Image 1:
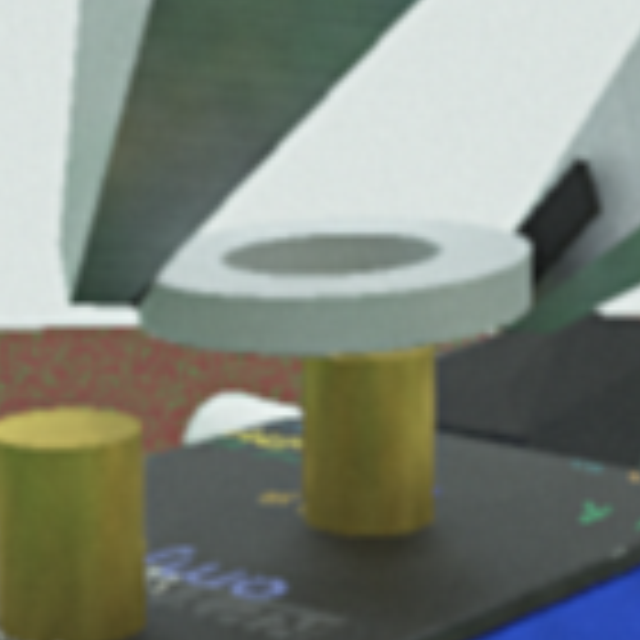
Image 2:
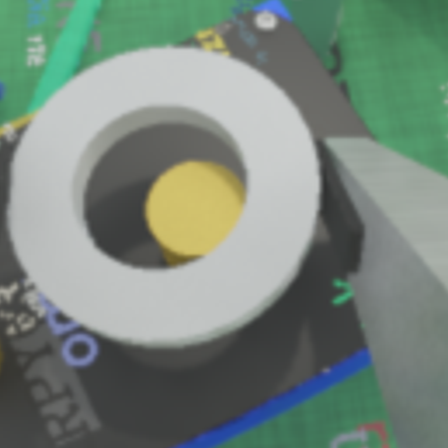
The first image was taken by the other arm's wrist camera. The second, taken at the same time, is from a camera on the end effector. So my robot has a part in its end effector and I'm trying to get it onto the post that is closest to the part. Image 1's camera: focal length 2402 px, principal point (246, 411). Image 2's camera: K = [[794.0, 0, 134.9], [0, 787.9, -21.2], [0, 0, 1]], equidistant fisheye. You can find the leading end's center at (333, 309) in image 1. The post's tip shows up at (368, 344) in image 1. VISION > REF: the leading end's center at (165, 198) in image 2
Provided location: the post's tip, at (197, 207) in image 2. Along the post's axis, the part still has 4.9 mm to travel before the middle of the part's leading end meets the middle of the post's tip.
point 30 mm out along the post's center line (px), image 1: (367, 100)
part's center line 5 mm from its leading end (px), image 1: (331, 269)
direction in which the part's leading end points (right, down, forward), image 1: [0.05, 0.97, 0.26]
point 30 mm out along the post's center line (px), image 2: (178, 136)
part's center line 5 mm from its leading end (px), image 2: (160, 188)
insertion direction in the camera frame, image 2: [0.15, 0.57, 0.81]
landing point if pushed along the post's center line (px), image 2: (169, 208)
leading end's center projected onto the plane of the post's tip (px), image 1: (333, 348)

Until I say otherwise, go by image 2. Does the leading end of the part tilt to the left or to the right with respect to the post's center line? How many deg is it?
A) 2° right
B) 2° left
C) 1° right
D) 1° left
A

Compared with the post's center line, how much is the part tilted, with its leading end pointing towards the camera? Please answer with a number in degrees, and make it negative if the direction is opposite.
1
